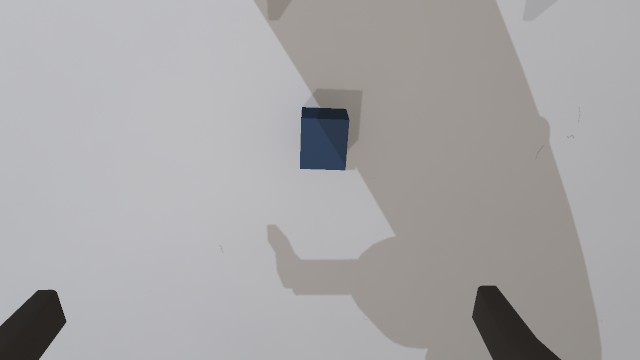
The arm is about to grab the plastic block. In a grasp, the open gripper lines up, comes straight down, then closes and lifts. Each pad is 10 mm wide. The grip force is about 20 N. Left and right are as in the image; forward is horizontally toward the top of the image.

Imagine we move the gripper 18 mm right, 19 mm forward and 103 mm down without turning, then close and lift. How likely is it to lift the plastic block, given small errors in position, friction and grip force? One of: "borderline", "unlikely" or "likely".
borderline

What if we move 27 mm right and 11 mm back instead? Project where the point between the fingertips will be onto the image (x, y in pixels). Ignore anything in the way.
(382, 337)

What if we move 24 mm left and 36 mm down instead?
(202, 226)

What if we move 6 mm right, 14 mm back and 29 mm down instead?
(301, 274)

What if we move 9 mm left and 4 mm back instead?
(234, 317)

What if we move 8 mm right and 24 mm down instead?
(303, 248)

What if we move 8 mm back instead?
(271, 329)

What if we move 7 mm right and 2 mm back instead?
(301, 310)
